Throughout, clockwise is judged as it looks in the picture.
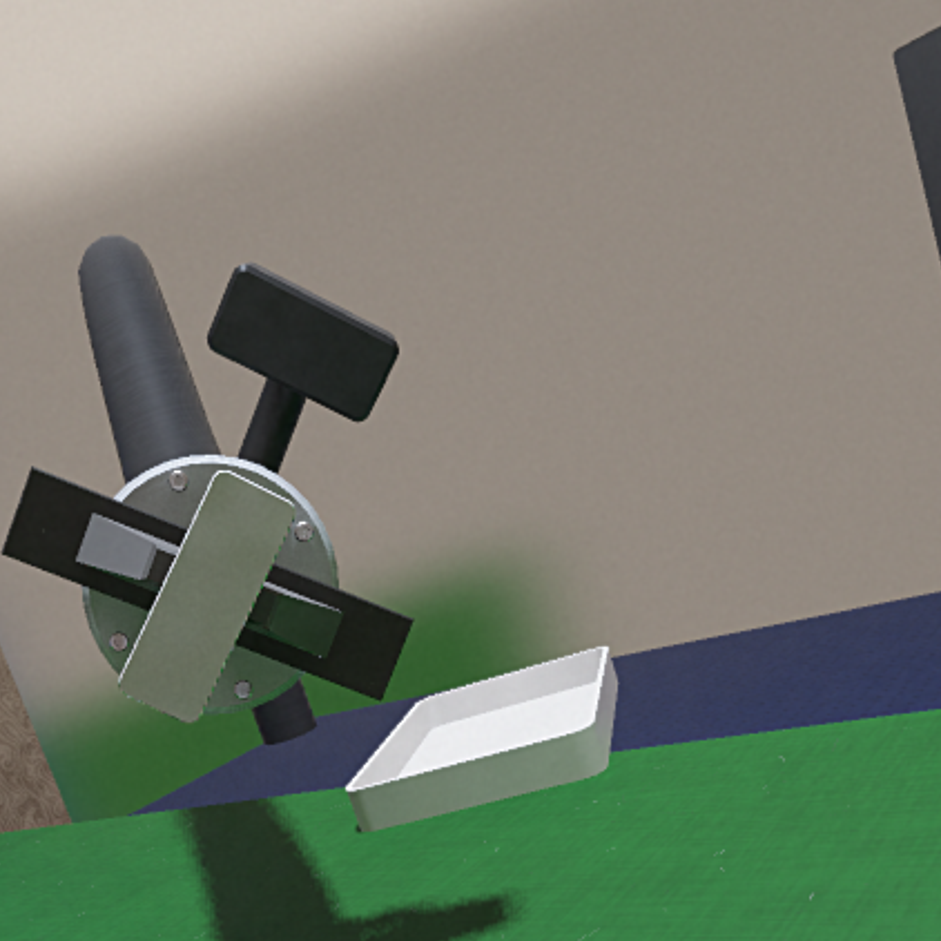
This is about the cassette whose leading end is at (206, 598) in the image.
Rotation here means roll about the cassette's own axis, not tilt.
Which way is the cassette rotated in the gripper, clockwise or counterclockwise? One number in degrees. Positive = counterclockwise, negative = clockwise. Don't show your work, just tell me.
-4
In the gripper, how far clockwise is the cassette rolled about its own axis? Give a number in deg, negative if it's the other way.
+4
